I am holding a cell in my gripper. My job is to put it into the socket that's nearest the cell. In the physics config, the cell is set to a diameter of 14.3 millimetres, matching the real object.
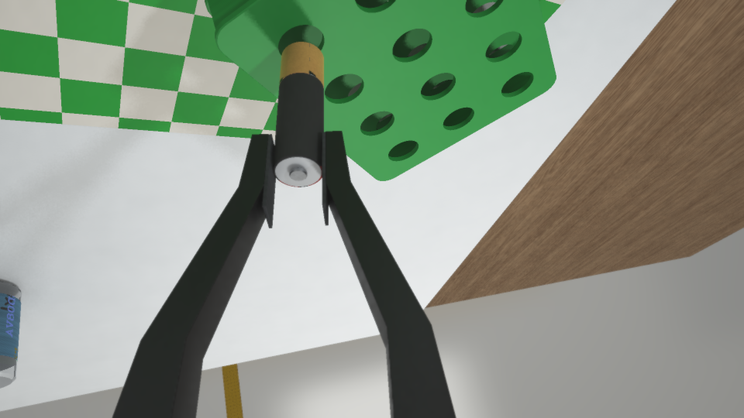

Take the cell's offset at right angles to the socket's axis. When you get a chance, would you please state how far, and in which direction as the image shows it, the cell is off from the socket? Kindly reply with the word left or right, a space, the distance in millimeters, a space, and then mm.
left 1 mm
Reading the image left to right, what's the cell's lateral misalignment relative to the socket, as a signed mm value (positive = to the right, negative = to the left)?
-1 mm
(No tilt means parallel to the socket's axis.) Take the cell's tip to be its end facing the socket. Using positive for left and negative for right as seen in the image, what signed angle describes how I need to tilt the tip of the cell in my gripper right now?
14°
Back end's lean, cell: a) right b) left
b
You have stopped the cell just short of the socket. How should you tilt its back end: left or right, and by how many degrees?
Right, 14°
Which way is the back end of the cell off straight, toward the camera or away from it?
Toward the camera, by 10°.
